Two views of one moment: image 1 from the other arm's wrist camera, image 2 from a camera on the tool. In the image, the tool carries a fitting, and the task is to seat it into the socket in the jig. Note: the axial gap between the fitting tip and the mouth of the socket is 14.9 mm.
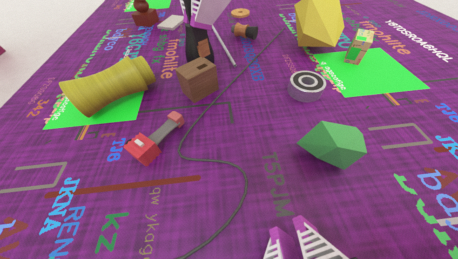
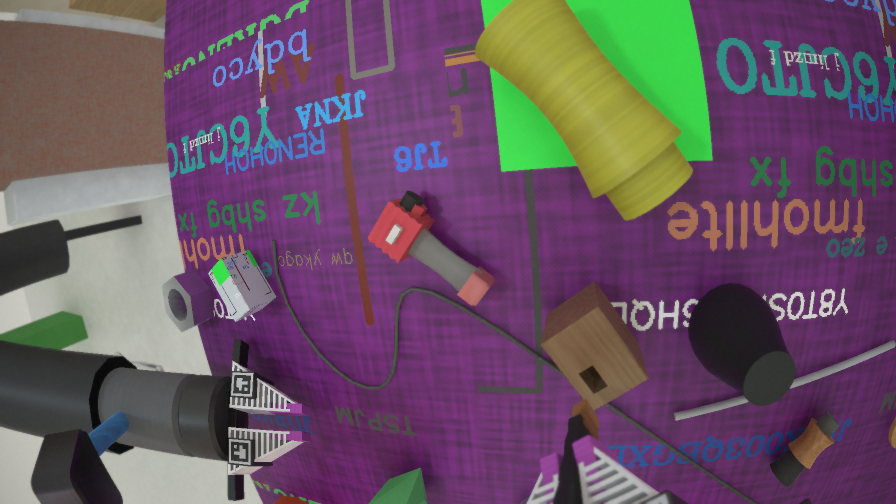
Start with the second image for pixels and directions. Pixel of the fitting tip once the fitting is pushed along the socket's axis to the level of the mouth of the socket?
(586, 391)
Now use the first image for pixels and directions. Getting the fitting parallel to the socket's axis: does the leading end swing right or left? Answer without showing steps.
left
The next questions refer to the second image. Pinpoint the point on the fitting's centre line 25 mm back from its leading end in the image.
(582, 450)
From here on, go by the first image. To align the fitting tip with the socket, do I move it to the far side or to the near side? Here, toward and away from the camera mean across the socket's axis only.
far side
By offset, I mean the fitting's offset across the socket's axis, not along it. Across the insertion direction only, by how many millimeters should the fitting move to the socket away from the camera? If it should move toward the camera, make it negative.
+3.1 mm
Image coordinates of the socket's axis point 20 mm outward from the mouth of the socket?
(198, 49)
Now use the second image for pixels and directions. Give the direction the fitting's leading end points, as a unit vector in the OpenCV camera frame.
[0.34, -0.16, 0.93]
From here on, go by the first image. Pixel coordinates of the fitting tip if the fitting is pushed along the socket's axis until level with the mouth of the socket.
(206, 67)
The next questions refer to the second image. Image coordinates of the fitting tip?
(586, 411)
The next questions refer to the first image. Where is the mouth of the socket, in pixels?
(202, 66)
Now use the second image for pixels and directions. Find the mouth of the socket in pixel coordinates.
(593, 380)
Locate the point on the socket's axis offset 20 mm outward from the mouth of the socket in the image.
(593, 407)
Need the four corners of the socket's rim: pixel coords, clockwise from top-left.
(578, 373), (592, 365), (608, 386), (593, 394)
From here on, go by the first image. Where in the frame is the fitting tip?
(204, 55)
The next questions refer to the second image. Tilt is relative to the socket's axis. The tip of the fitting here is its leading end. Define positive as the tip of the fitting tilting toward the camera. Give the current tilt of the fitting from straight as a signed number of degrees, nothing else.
-3
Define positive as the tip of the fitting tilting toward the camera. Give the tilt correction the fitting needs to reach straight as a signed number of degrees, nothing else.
3
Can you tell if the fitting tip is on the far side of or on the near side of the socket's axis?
far side
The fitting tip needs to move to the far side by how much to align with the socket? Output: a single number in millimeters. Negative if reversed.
-5.4
